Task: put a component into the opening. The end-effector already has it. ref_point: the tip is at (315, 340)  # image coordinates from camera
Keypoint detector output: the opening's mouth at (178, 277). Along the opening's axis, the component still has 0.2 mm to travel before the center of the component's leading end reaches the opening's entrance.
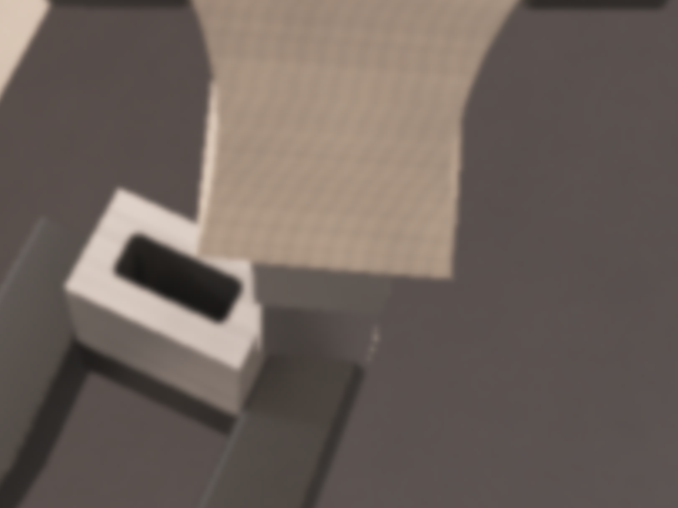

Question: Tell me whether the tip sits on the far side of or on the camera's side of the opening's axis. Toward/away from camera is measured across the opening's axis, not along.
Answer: Camera's side

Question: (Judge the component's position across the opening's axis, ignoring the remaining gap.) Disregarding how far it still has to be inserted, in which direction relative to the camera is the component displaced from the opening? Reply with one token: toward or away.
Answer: toward

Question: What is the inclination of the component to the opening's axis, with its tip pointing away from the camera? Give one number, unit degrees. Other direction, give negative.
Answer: 0

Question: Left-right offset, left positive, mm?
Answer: -13.3 mm

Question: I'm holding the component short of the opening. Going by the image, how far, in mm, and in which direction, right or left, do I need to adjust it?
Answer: 13.3 mm, left

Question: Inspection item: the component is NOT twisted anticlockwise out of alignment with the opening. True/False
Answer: False

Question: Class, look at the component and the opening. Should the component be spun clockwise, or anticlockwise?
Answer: clockwise
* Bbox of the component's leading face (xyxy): [260, 318, 371, 361]
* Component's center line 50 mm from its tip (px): (335, 118)
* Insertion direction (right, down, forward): [-0.03, 0.29, 0.96]
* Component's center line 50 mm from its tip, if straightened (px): (338, 119)
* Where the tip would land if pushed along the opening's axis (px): (315, 340)
